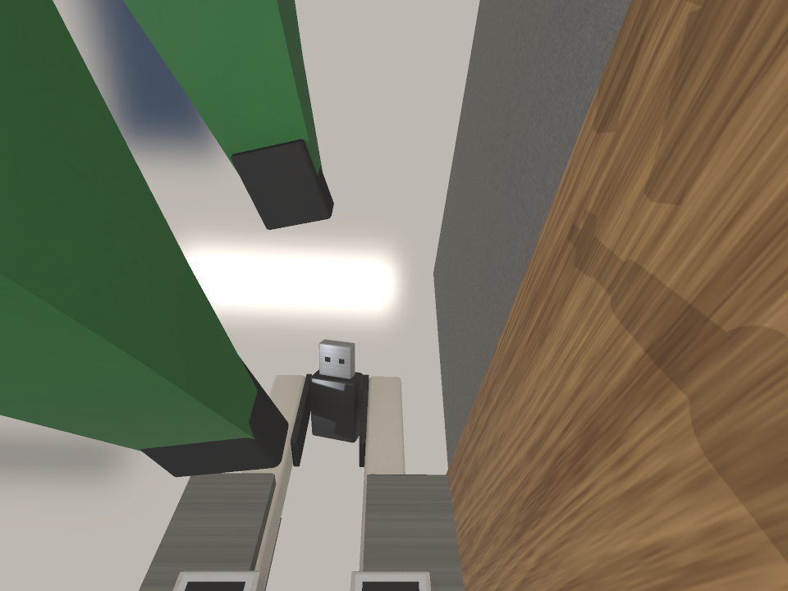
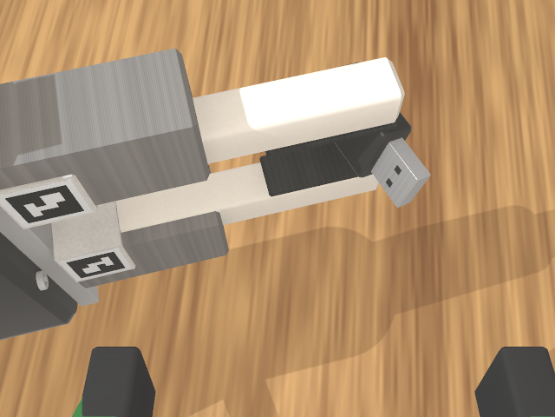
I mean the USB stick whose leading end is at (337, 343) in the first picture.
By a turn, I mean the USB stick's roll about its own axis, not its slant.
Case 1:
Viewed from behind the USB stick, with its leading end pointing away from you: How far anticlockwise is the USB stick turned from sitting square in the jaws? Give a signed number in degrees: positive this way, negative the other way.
+18
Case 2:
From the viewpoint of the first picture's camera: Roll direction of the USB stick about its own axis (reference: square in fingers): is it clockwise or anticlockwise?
Clockwise
